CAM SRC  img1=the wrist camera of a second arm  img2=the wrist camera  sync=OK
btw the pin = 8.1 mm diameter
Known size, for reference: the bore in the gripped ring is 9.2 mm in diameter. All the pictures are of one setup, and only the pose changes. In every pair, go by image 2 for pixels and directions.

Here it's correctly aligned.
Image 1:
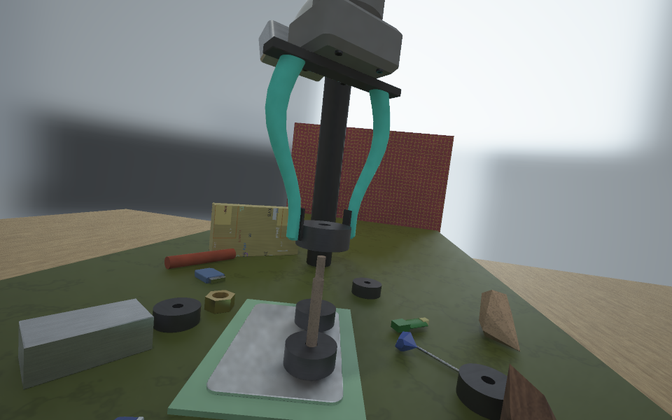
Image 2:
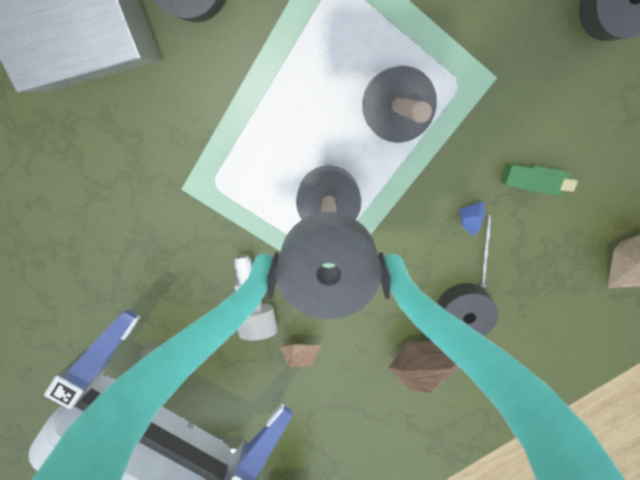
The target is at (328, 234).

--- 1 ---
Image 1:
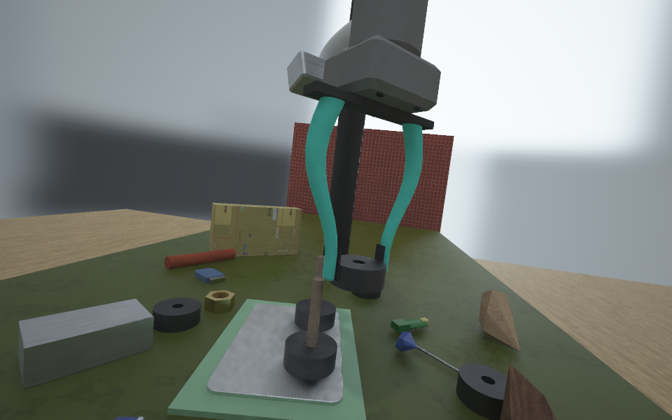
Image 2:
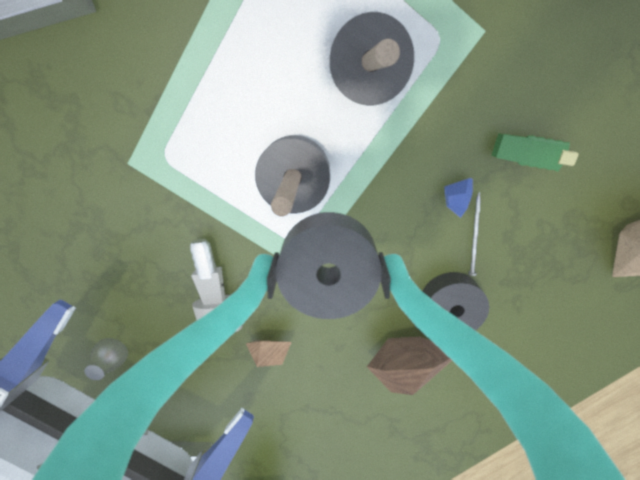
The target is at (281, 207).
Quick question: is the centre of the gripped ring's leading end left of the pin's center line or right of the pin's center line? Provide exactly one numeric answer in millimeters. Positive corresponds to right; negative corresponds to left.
21.7
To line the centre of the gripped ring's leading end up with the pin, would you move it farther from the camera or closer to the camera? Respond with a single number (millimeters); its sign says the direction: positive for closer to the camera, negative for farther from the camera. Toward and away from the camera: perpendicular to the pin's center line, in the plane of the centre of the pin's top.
17.0
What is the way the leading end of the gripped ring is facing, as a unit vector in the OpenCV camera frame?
[0.00, -0.39, 0.92]
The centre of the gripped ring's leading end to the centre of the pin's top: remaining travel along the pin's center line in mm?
2.2 mm

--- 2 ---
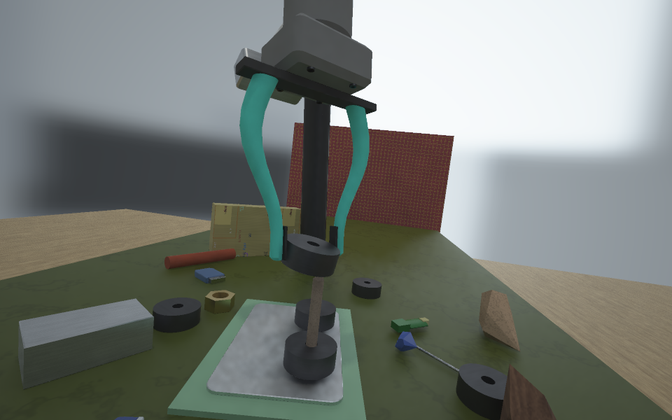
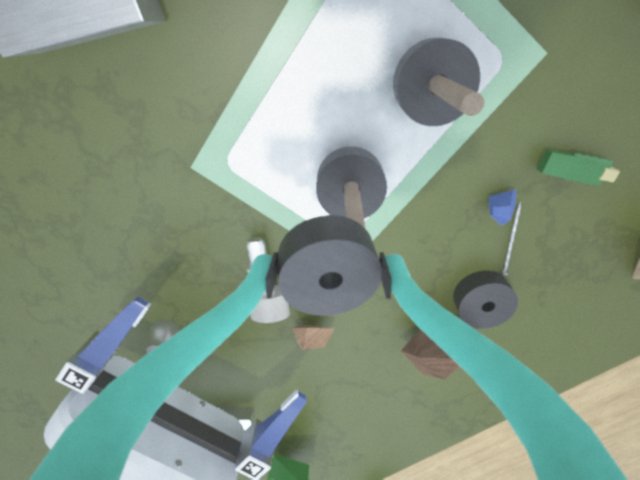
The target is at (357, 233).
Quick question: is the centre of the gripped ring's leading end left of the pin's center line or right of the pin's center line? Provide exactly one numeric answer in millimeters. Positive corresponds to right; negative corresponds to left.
-13.3
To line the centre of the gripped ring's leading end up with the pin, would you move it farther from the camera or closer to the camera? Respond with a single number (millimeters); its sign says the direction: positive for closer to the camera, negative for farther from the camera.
1.6
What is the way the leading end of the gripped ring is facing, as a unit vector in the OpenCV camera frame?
[-0.12, -0.62, 0.77]
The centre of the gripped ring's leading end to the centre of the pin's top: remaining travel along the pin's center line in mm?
12.8 mm

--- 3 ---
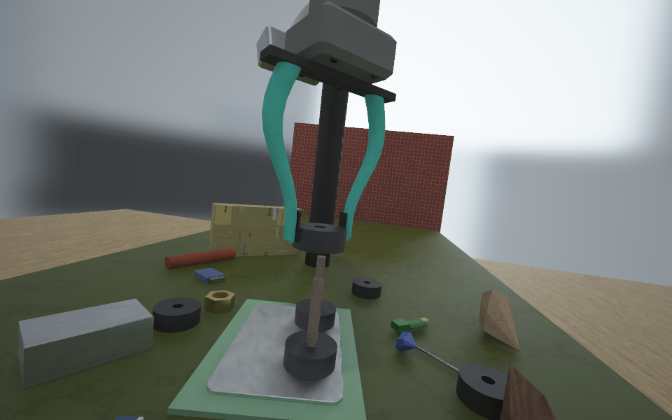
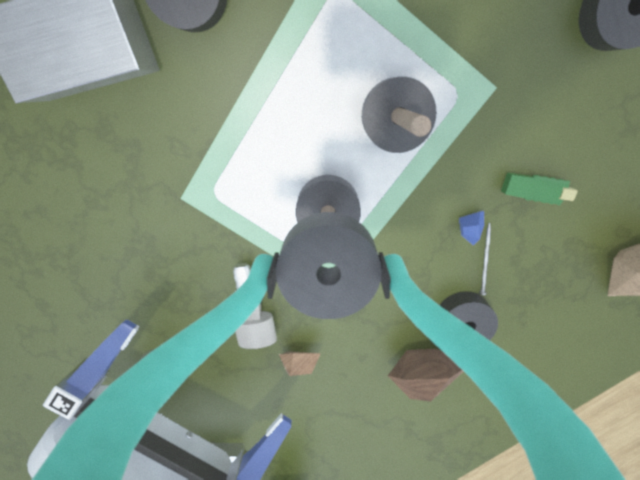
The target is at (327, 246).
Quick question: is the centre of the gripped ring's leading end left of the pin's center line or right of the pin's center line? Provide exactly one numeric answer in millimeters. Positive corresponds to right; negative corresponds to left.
0.4
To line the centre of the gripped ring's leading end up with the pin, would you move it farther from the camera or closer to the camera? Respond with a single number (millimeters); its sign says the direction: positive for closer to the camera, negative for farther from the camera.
-5.1
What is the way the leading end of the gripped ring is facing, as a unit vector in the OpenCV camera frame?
[0.00, -0.38, 0.92]
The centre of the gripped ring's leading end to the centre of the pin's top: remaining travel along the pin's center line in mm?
22.3 mm

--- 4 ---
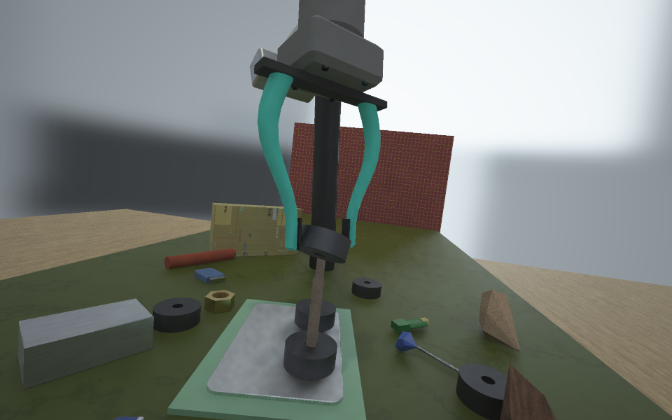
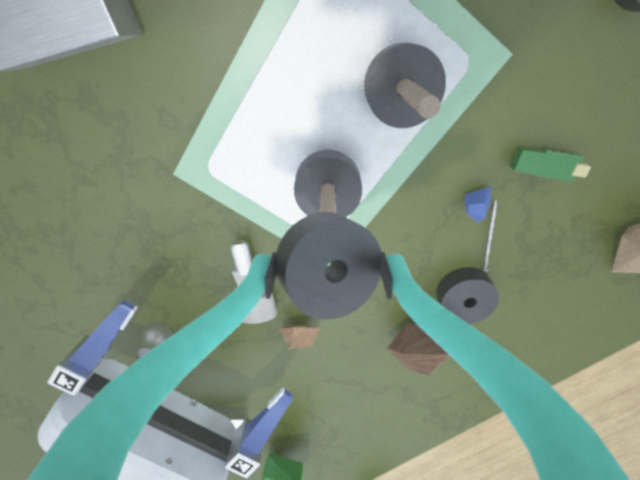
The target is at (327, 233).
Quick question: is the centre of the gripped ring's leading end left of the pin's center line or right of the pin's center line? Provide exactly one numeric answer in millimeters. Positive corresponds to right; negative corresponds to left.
-2.4
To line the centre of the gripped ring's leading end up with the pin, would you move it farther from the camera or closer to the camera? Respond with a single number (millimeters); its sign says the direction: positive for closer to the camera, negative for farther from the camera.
1.4
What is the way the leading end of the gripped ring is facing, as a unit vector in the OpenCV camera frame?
[-0.37, -0.27, 0.89]
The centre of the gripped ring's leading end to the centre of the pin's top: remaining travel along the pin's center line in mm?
18.5 mm

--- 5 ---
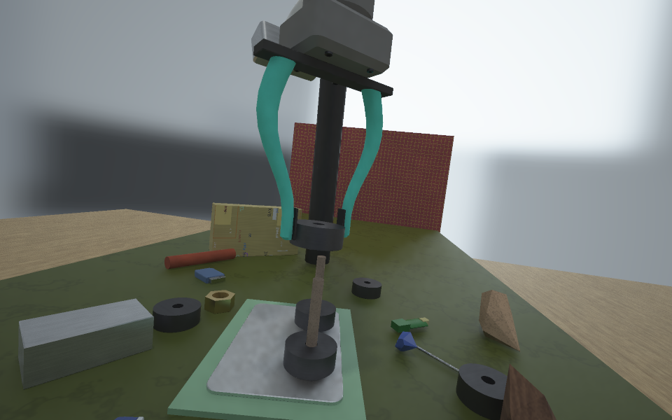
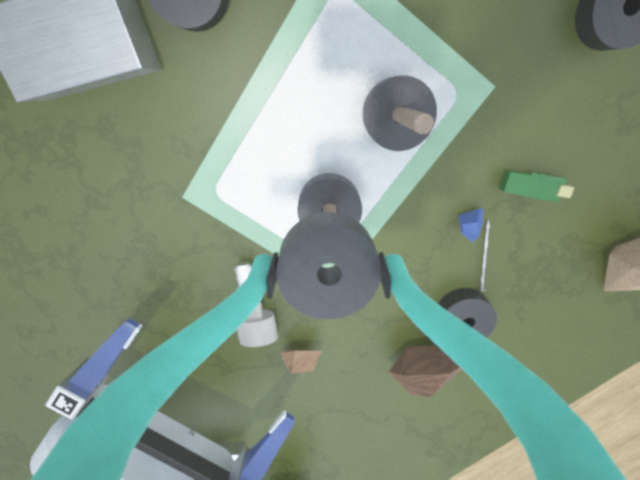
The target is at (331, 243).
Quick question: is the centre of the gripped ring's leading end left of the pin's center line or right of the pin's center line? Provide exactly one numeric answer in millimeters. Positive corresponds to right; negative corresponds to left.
-2.2
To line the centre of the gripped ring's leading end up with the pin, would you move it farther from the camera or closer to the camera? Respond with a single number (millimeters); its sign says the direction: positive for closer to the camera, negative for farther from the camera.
-4.7
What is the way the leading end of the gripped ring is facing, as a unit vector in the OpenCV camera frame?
[-0.05, -0.39, 0.92]
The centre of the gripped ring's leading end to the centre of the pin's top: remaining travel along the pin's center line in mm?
24.6 mm
